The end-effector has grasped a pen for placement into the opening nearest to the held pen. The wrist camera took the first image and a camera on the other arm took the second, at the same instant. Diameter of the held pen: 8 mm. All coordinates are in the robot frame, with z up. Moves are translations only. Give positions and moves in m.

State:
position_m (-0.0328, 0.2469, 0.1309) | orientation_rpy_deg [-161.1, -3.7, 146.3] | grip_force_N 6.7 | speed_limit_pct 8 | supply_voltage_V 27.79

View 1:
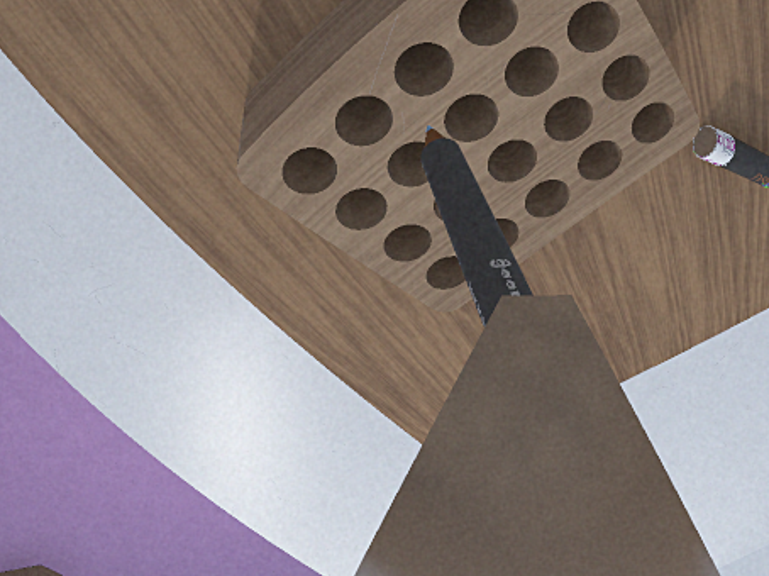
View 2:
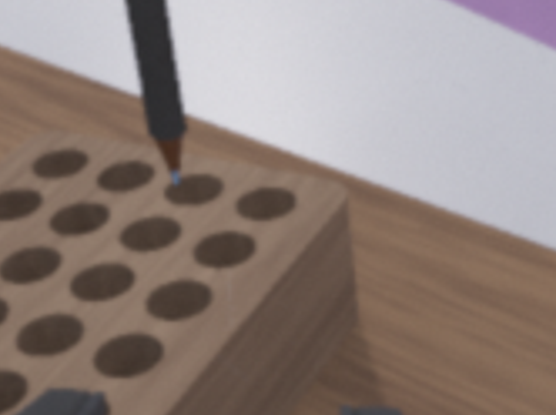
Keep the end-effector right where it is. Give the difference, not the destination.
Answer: (0.0000, 0.0000, 0.0000)
